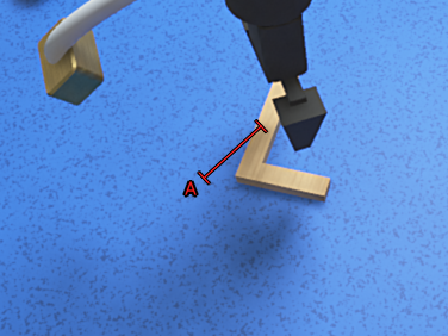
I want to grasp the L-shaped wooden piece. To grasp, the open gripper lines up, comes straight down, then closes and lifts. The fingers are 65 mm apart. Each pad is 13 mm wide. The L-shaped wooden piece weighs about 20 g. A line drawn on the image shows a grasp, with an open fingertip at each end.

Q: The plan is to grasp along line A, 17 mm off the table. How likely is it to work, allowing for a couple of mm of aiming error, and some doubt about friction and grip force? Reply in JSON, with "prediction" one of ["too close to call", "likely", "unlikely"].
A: {"prediction": "unlikely"}
